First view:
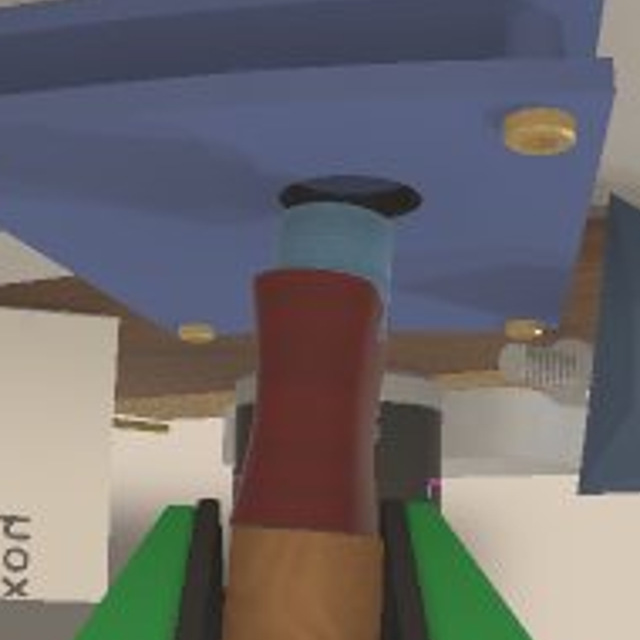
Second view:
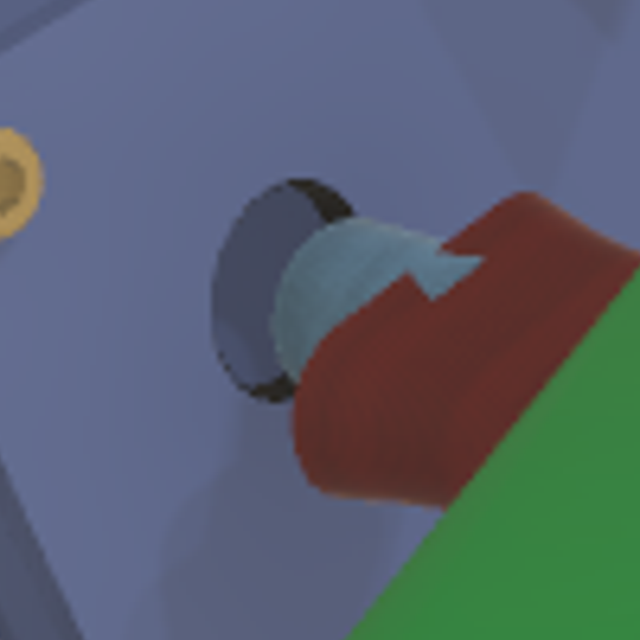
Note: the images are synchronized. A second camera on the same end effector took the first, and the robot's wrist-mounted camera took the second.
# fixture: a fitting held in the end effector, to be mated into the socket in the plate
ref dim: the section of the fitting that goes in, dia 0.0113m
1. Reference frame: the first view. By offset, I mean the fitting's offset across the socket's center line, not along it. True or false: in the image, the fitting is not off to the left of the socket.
False
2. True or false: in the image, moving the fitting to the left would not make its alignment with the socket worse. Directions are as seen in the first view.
False
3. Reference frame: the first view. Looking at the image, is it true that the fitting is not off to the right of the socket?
Yes
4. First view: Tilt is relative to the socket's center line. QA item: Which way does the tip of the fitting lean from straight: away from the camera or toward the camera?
The tip leans 4° away from the camera.
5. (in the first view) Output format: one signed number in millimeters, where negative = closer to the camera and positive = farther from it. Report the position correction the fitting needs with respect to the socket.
-1.9
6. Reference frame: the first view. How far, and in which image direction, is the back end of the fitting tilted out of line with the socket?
3° to the left
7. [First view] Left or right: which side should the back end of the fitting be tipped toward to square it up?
Right
